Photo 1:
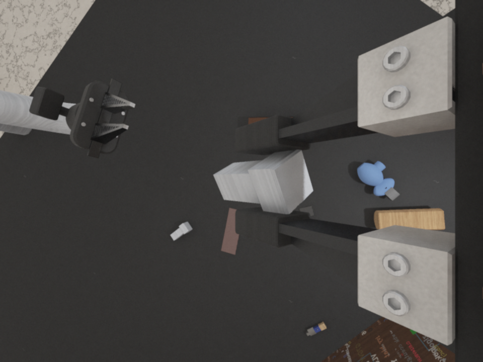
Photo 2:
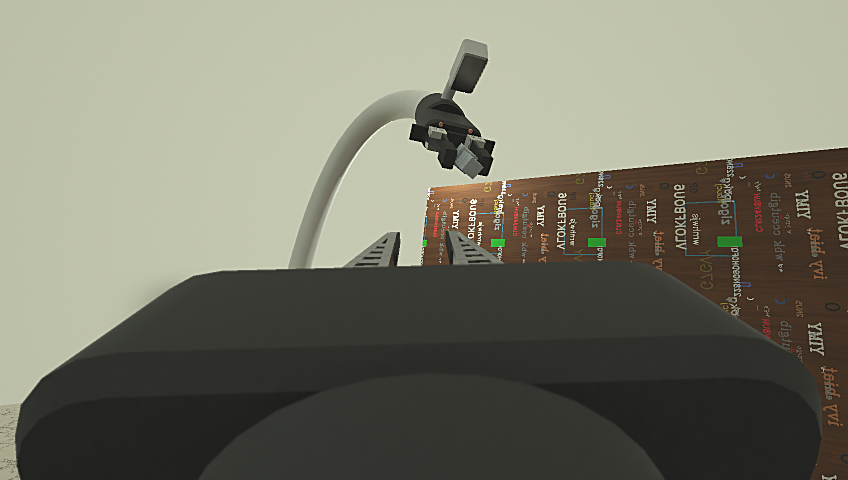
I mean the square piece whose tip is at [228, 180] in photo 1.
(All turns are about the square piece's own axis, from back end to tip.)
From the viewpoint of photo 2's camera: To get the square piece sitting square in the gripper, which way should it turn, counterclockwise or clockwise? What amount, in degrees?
Counterclockwise, 27°
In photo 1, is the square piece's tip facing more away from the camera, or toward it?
Away
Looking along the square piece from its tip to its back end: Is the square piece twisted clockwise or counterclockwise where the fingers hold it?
Clockwise
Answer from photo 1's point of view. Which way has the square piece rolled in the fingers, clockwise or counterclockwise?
Counterclockwise
